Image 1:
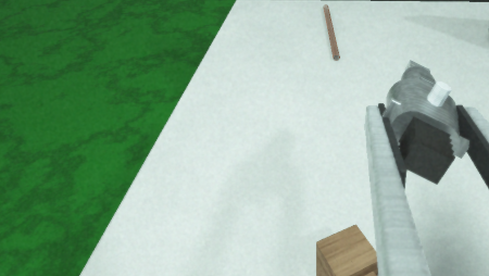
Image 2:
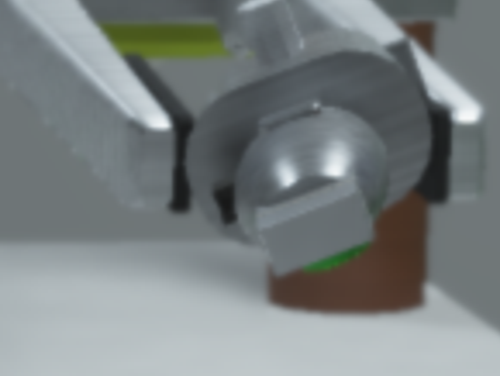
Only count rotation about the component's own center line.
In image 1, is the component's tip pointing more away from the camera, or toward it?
Away
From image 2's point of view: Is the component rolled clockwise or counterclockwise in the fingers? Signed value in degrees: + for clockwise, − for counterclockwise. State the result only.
-23
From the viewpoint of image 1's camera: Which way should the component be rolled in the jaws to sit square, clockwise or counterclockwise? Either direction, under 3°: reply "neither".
Counterclockwise
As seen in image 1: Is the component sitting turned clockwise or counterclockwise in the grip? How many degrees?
Clockwise, 23°
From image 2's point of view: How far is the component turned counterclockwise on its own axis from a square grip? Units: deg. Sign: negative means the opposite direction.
23
